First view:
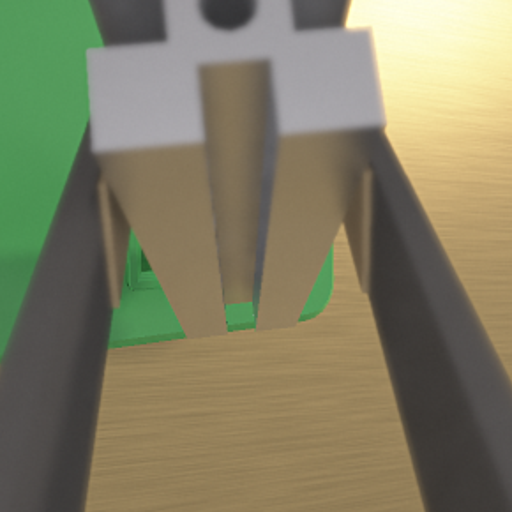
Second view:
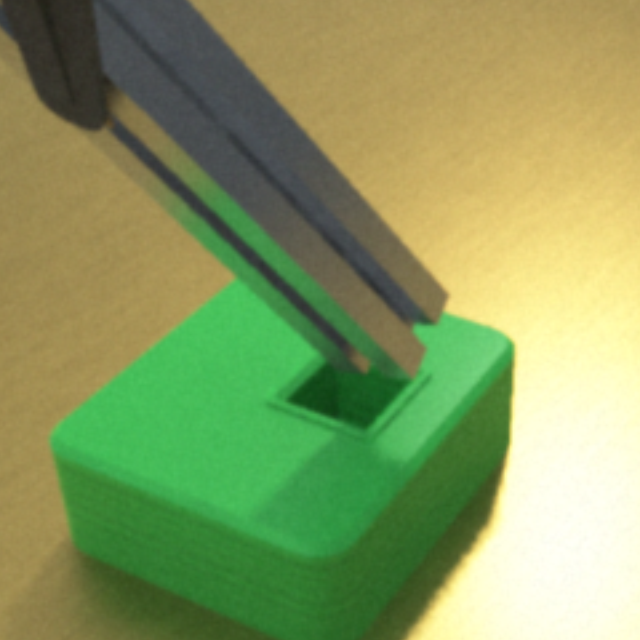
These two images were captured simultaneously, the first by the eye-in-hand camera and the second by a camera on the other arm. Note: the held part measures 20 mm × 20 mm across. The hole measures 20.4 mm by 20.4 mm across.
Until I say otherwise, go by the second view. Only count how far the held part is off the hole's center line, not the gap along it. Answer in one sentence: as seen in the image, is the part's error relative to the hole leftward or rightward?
Its error is rightward.
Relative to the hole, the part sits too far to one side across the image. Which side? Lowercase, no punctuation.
right
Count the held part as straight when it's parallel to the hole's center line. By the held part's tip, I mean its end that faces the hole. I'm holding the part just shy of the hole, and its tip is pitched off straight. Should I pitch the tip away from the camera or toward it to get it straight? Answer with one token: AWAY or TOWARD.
TOWARD
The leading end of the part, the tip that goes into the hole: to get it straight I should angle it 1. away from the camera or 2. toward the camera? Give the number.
2
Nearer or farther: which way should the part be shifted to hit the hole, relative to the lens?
Farther
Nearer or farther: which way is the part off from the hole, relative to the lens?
Nearer
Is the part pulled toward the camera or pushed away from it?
pulled
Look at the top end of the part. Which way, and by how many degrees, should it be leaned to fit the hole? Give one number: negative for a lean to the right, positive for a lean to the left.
-30°
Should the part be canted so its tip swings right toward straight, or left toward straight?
Left
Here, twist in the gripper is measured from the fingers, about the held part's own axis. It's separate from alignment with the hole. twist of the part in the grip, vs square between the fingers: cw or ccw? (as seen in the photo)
ccw
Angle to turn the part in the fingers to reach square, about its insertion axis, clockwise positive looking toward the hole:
+3°
